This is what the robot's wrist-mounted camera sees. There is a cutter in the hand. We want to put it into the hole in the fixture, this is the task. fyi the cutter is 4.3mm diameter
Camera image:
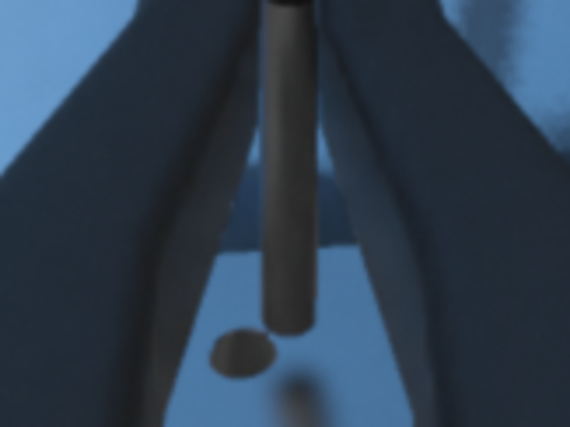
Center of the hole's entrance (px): [243, 352]
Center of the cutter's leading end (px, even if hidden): [288, 320]
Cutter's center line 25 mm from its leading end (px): [289, 49]
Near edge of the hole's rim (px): [245, 377]
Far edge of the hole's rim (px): [241, 329]
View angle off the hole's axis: 49.4°
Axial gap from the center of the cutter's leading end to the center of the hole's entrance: 2.9 mm
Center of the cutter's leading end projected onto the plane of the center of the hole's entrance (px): [292, 351]

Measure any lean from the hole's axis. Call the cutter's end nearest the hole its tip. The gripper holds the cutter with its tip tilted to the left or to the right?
The tip is tilted to the left.

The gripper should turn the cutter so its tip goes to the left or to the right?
So the tip goes to the right.

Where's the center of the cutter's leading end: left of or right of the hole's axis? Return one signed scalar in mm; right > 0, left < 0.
3.8

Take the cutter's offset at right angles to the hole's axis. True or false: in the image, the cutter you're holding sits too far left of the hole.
False

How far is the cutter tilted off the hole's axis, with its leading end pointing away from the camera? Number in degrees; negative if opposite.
6.6
